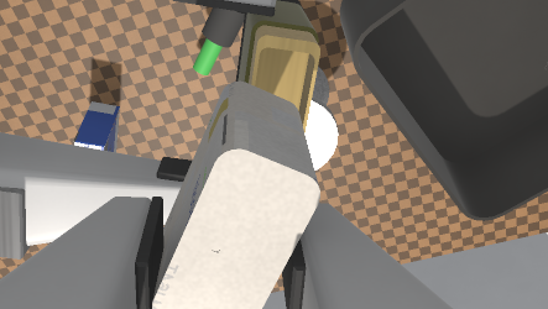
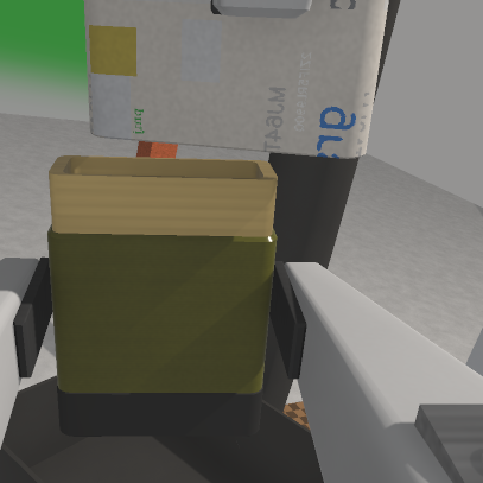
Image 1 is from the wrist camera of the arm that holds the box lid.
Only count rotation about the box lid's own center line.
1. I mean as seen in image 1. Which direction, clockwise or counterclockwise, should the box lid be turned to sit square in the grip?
Counterclockwise
